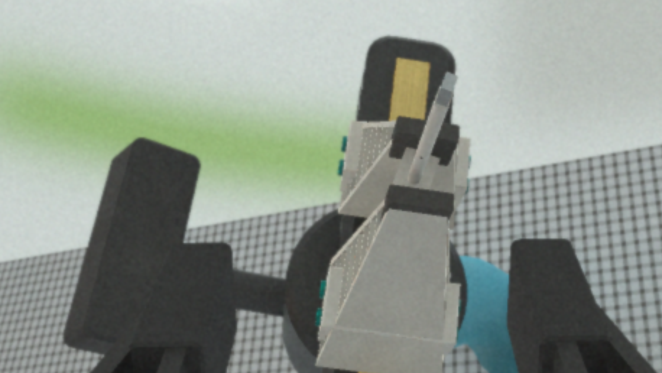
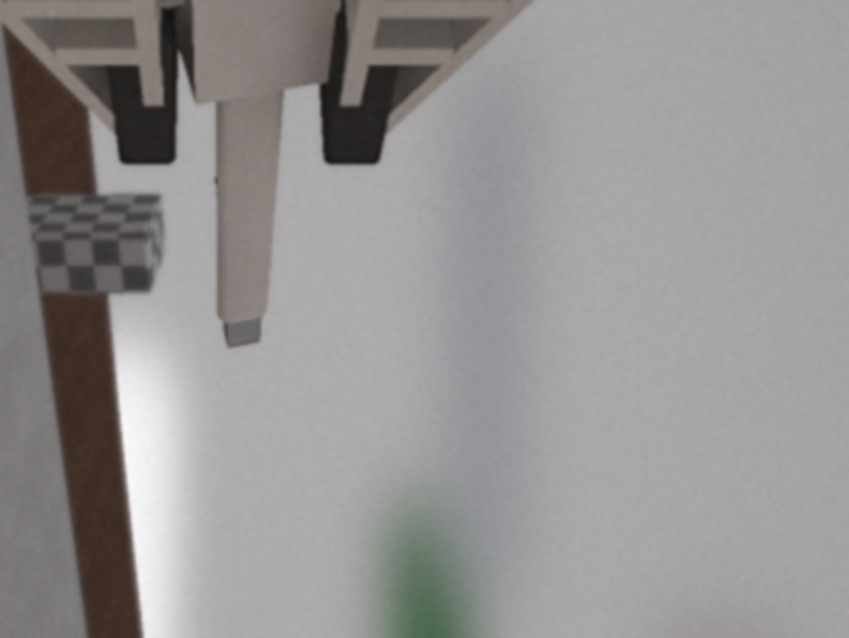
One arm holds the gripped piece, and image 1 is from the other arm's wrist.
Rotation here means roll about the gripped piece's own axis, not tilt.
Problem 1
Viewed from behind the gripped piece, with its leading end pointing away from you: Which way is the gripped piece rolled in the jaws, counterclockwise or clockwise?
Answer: counterclockwise
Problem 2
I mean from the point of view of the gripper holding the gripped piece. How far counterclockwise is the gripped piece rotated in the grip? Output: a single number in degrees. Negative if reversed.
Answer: 13
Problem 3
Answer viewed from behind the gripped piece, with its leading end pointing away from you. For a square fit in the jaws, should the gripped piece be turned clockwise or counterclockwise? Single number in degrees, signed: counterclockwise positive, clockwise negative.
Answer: -13
